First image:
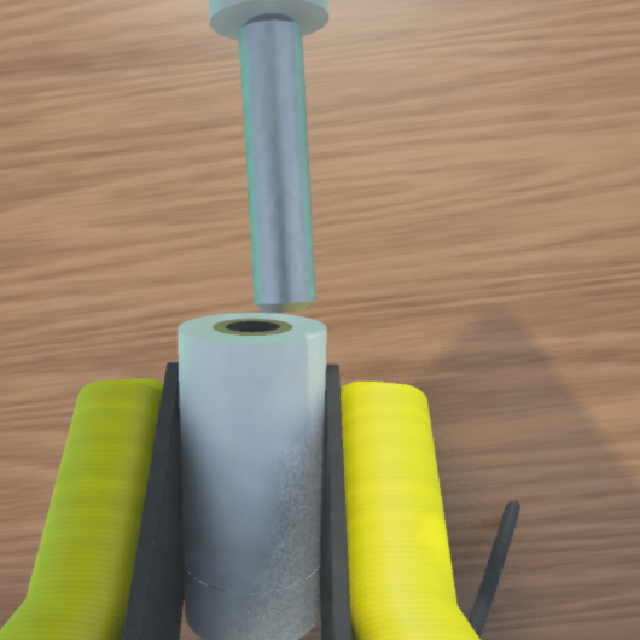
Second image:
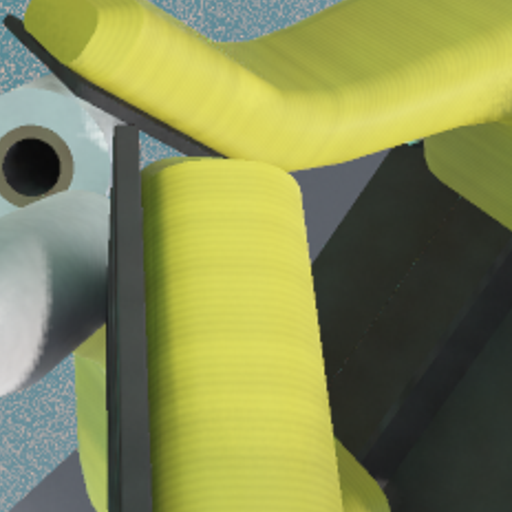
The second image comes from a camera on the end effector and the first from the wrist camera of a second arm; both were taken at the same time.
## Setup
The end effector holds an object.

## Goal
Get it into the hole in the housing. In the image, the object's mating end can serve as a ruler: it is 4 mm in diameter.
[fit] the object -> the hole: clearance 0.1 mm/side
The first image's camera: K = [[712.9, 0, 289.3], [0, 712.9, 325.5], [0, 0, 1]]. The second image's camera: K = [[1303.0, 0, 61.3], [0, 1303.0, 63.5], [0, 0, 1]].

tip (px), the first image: [285, 311]
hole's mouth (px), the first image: [252, 326]
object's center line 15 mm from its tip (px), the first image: [272, 71]
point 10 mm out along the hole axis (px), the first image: [252, 194]
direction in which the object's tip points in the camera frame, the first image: [0.06, 1.00, 0.07]
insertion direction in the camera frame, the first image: [-0.01, 0.98, 0.21]
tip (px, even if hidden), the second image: [150, 211]
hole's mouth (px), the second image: [31, 167]
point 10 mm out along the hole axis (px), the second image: [7, 187]
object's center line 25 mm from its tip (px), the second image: [40, 280]
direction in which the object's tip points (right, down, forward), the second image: [0.29, -0.03, 0.96]
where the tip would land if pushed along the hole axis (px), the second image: [153, 205]
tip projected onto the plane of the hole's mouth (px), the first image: [285, 355]
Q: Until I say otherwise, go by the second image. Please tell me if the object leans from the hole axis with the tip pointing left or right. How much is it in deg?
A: right, 9.1°
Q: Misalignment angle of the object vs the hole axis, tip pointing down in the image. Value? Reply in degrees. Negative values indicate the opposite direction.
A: 1.2
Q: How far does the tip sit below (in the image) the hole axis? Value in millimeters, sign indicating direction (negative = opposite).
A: 2.5
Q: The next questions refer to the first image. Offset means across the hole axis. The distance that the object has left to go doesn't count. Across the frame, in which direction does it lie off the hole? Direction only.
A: right
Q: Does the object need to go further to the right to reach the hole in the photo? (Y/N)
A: N
